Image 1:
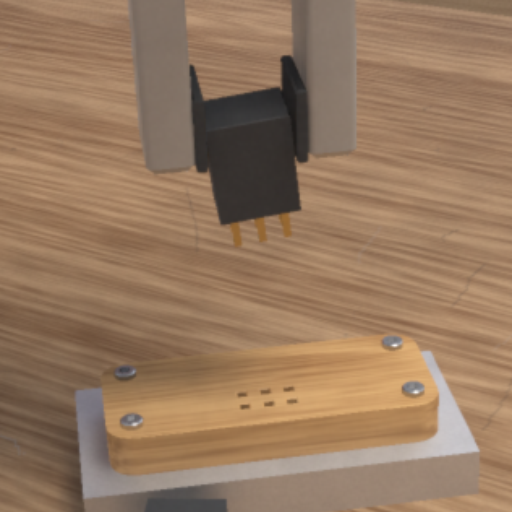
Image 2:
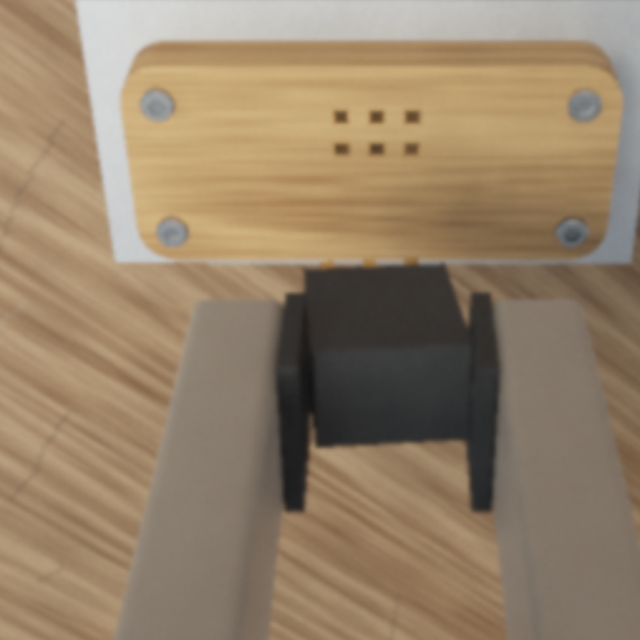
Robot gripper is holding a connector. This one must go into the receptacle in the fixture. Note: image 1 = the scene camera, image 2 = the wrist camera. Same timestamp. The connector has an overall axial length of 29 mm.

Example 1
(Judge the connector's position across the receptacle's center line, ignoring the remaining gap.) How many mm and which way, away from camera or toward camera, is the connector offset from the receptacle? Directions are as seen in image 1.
0.8 mm away from the camera.

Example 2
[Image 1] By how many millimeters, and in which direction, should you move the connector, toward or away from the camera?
0.8 mm toward the camera

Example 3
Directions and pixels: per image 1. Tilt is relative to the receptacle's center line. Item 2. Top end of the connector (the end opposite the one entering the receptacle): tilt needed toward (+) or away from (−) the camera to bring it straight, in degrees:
-11°

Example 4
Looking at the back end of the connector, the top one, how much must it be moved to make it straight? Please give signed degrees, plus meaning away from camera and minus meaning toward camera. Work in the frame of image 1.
+11°

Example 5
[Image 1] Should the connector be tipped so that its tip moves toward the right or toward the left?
Its tip should move toward the left.

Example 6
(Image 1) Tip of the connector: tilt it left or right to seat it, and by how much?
Left by 4°

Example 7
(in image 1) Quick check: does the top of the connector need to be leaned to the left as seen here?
No.
